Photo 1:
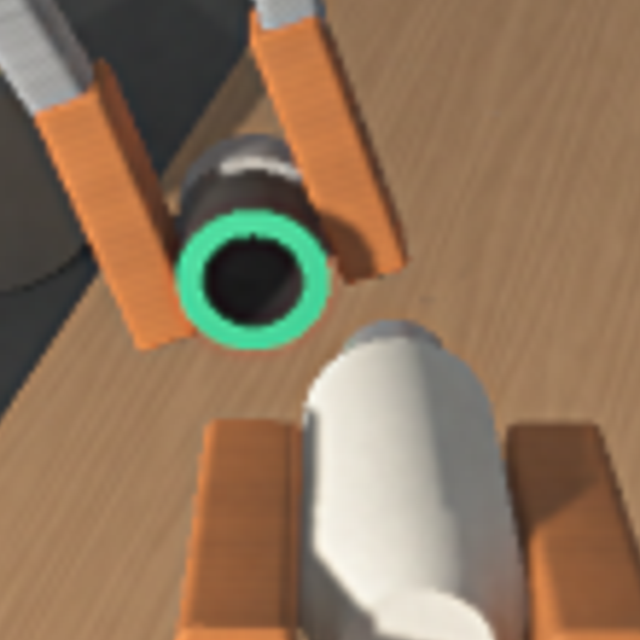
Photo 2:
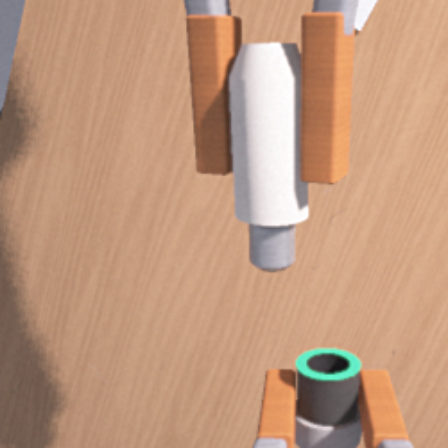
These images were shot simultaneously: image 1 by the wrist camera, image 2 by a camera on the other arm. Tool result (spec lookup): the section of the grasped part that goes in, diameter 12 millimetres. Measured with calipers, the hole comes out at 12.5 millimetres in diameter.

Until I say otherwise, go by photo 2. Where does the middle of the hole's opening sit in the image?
[328, 363]
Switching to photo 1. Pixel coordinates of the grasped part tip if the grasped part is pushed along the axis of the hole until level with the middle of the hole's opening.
[378, 257]
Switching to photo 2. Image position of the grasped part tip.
[272, 266]
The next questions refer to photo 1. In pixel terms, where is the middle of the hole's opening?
[252, 281]
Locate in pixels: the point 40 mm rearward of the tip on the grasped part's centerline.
[409, 566]
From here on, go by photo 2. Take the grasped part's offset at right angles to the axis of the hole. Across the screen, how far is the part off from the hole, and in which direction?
15 mm to the left
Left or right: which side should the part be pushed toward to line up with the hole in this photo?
right
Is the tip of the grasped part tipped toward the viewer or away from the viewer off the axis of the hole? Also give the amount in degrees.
away, 3°
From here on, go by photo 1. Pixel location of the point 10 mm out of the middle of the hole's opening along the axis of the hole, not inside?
[251, 317]
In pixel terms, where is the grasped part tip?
[392, 365]
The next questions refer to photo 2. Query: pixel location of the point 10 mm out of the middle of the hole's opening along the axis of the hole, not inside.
[329, 331]
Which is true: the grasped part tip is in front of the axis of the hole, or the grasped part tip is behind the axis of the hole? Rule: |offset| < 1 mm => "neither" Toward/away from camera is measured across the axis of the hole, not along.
behind
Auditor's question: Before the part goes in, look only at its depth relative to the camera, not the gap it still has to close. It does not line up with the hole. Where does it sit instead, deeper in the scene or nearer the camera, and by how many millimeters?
Deeper in the scene, 2 mm
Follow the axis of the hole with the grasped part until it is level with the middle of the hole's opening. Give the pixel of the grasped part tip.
[274, 359]
